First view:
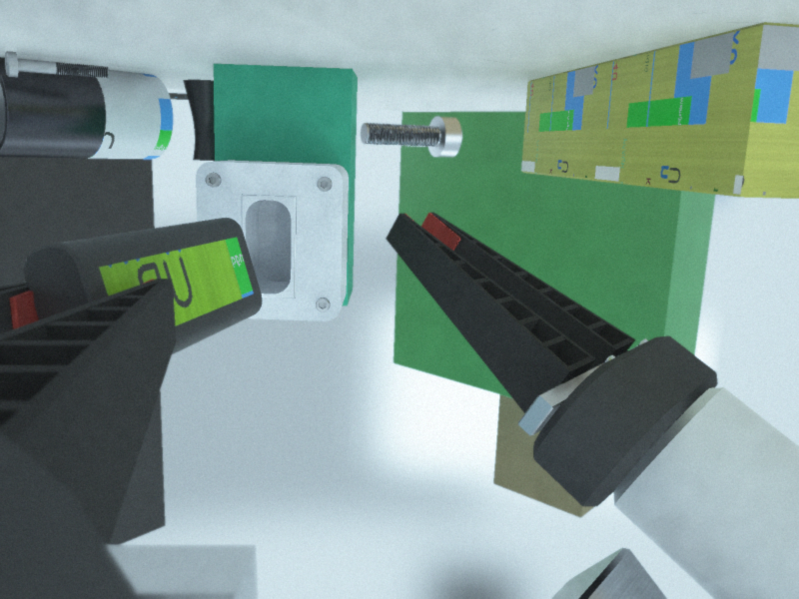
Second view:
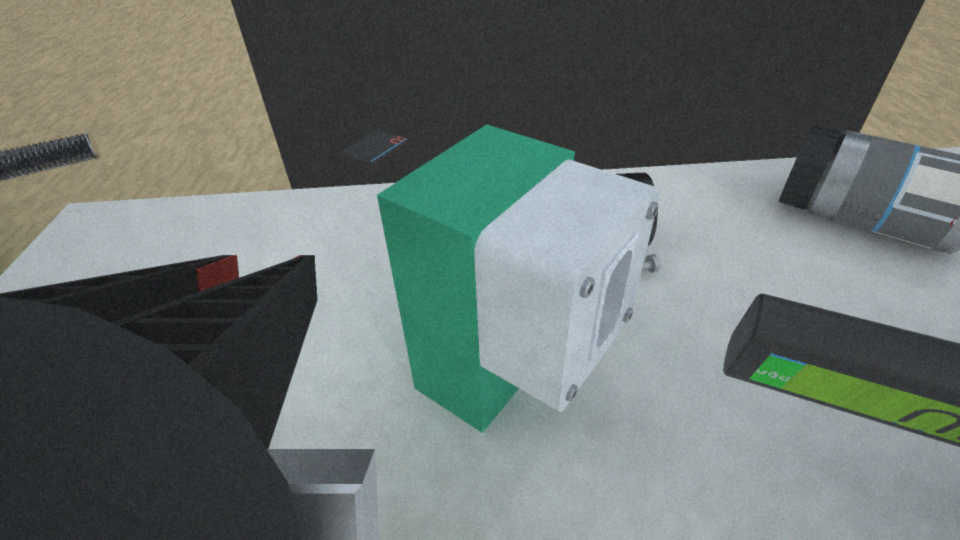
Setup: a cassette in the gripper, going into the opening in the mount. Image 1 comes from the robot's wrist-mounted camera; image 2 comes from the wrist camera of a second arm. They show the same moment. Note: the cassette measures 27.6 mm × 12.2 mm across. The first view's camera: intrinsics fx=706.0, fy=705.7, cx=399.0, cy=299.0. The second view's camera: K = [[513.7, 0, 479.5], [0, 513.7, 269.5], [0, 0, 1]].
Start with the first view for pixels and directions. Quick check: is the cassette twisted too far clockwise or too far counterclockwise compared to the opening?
counterclockwise
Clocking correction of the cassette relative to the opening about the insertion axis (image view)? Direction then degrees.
CW 17.6 deg
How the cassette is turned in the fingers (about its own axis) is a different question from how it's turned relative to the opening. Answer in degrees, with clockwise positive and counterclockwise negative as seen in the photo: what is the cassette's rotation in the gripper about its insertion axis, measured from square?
-15.4°
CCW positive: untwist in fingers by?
-15.4°
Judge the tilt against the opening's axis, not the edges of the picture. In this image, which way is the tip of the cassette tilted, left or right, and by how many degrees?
Right, 12.7 degrees
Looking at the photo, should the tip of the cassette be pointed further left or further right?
It should be pointed further left.
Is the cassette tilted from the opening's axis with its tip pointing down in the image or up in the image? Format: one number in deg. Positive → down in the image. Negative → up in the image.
1.3
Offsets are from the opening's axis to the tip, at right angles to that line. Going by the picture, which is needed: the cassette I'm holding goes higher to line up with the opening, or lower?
higher
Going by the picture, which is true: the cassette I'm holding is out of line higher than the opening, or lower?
lower
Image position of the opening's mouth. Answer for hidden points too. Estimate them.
(268, 247)
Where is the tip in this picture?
(233, 268)
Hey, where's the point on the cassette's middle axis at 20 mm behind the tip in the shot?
(196, 279)
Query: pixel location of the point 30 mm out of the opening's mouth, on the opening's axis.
(247, 262)
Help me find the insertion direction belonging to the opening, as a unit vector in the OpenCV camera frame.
[0.00, -0.21, 0.98]
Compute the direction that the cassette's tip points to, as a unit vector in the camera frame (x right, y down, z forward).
[0.22, -0.18, 0.96]
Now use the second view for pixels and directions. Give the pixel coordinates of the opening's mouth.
(614, 300)
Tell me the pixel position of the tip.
(739, 336)
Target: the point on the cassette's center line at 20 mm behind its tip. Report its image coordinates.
(838, 363)
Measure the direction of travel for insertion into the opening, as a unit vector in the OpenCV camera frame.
[-0.80, -0.38, 0.47]
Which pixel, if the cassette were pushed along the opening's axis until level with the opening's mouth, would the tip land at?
(622, 286)
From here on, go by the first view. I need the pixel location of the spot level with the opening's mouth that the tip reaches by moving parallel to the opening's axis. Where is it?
(254, 252)
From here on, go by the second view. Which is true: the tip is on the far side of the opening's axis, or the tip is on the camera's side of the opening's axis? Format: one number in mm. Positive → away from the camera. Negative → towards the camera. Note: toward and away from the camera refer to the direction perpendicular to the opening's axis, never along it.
2
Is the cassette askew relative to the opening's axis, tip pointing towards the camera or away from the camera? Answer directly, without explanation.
towards
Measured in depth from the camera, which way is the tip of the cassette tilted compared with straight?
Toward the camera
